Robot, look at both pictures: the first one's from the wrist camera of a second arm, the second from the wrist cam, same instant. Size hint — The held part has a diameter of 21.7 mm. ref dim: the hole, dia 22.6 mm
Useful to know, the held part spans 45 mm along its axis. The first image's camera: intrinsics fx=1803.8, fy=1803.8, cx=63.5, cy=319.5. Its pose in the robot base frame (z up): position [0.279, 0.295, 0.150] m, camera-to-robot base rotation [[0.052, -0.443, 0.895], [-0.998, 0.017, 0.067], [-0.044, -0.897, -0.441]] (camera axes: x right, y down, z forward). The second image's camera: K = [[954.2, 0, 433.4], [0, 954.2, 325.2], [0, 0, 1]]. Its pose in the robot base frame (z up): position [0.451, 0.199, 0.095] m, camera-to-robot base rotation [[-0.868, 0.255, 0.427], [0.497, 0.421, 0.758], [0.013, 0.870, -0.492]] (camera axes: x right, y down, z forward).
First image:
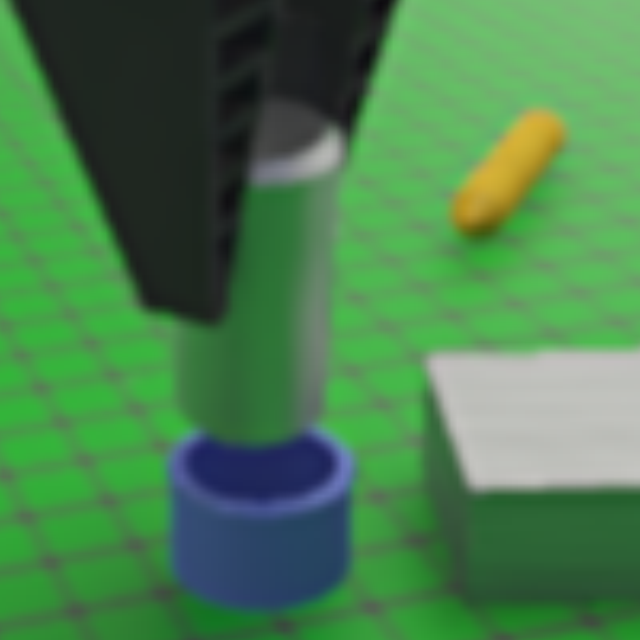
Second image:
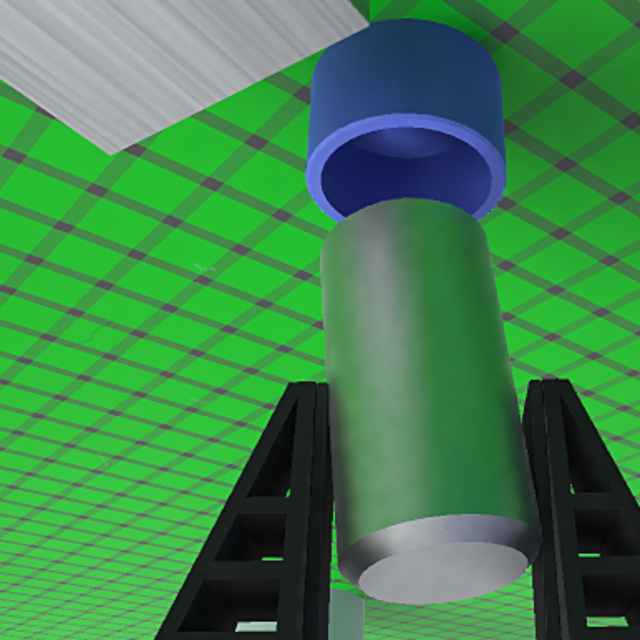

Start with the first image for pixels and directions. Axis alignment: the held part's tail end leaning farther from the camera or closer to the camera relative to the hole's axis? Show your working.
If it were straight, the held part would be seen about 61° from end-on
It's seen about 54° from end-on
Its tail end leans 61 - 54 = 7° closer to the camera, so its leading end points farther from the camera
=> closer
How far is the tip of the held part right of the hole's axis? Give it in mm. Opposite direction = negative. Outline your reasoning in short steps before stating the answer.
Leading end at x=249, y=408, hole at x=260, y=462
Gap along the axis ≈ 8.0 mm
Pushed straight in, it lands at x=249, y=457
Its miss has a component of 11.1 px left
Scale that way ≈ 7.0 px/mm
Offset = 11.1 / 7.0 = 1.6 mm
=> -1.6
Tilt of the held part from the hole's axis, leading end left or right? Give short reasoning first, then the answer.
Leading end at x=249, y=408
30 mm back along its center line: x=255, y=226
If it were straight, that would be at x=249, y=213
The difference has a component of 6.3 px right
At about 7.51 px/mm, that's 6.3 / 7.51 = 0.8 mm
Its tail end leans asin(0.8 / 30) = 2° that way, so its leading end points left
=> left
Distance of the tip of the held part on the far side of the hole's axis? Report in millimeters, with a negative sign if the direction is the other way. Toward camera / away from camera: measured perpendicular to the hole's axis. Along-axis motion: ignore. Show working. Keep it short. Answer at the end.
The first image: leading end at x=249, y=408, hole at x=260, y=462
The second image: leading end at x=403, y=243, hole at x=406, y=184
Let g be the gap along the axis, d the offset away from the first image's camera, and s the offset to the right in the first image
s ≈ -1.6 mm
In the first image it looks 7.6 mm out along the axis: 0.86 g + 0.51 d = 7.6
In the second image it looks -0.4 mm across the axis (right is positive): -0.88 d - 0.48 s = -0.4
Solving: g = 8.1 mm, d = 1.3 mm
=> +1.3
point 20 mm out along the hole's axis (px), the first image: x=260, y=337
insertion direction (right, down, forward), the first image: [0.04, 0.90, 0.44]
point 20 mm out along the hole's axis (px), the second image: x=406, y=315
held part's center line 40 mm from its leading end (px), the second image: x=438, y=534
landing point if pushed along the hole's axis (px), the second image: x=403, y=194
